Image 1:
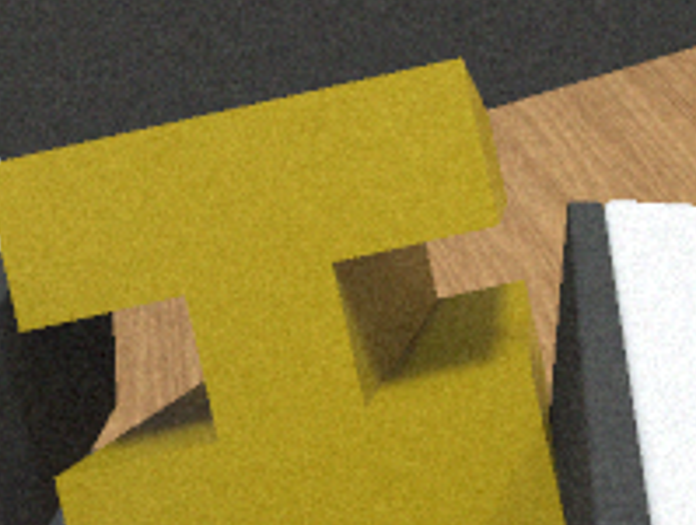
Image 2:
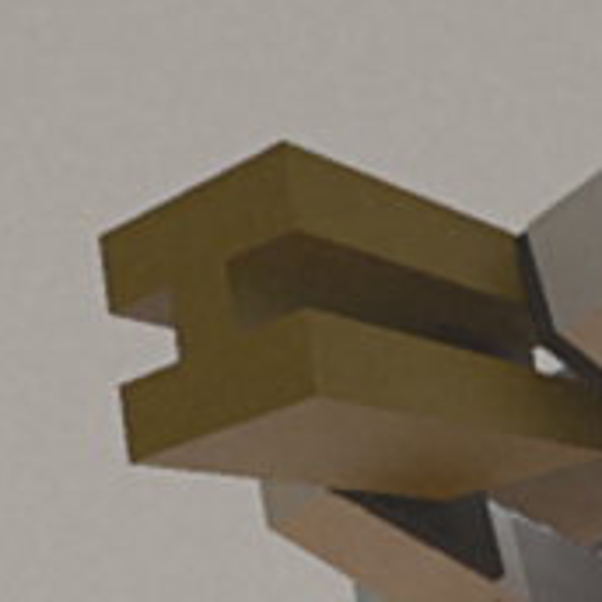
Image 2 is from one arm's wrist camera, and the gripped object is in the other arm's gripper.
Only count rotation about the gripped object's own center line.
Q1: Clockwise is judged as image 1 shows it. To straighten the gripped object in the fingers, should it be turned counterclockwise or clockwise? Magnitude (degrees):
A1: clockwise, 16 degrees
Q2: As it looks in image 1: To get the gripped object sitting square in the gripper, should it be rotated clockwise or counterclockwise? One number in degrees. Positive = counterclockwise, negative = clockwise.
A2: -16
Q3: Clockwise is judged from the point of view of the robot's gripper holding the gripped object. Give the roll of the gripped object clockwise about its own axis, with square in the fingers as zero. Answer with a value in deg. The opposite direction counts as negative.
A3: -16
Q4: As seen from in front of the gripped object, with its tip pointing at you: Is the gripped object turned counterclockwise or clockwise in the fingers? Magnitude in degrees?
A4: clockwise, 16 degrees
